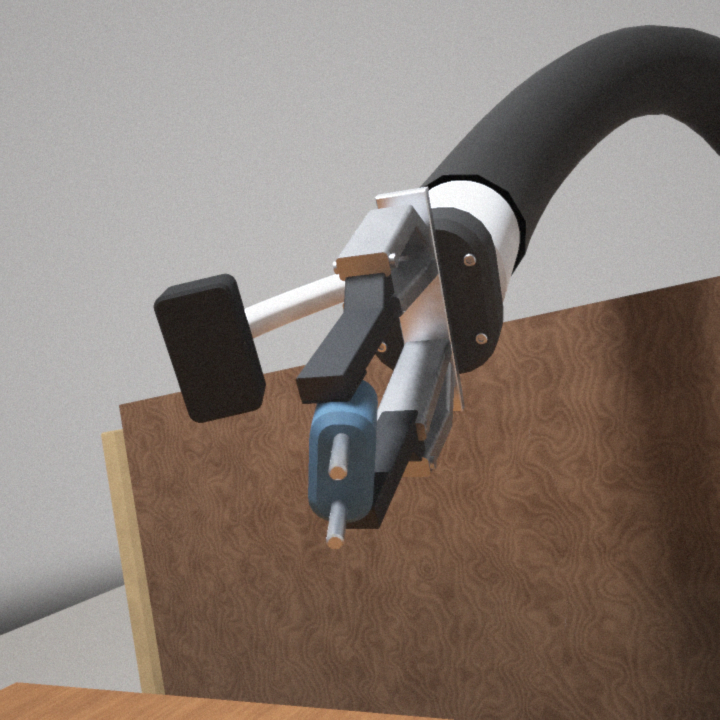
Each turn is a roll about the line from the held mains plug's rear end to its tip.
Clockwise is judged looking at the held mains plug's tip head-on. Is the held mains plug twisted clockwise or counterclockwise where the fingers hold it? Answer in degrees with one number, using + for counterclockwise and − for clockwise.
-14

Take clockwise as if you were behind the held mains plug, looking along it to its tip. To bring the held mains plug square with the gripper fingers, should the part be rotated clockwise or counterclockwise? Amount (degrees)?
Clockwise, 14°

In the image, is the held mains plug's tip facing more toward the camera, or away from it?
Toward

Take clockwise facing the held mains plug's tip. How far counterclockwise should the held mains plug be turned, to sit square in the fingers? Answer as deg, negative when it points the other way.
14
